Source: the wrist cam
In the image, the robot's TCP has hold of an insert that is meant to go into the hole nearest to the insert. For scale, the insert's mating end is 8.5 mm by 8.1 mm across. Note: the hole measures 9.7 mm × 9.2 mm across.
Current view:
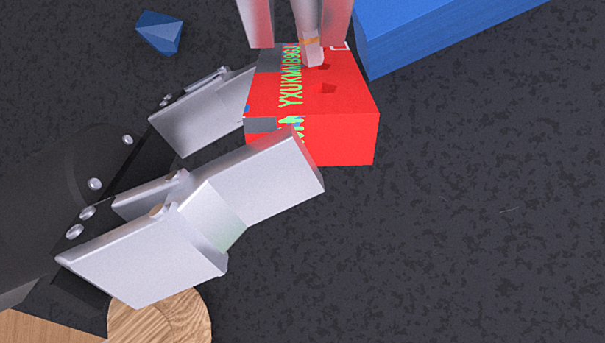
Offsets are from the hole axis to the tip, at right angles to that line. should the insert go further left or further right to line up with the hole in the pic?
further right
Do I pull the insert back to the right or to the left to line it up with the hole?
right
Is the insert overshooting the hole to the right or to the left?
left
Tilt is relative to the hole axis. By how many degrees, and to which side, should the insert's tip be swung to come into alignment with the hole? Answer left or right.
9 degrees, left
